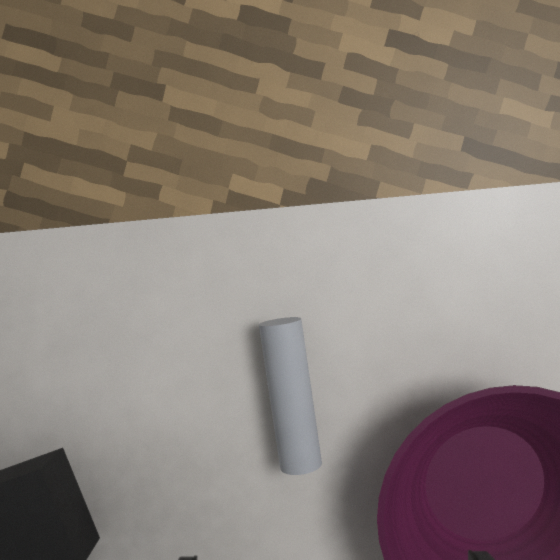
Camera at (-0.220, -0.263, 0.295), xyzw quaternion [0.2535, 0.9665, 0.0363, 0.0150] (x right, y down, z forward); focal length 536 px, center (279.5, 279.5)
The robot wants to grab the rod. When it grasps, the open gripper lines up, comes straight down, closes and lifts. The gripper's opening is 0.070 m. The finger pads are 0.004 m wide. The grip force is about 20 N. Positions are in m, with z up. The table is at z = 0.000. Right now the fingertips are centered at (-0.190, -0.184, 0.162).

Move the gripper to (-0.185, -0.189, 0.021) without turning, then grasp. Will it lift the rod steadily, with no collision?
No
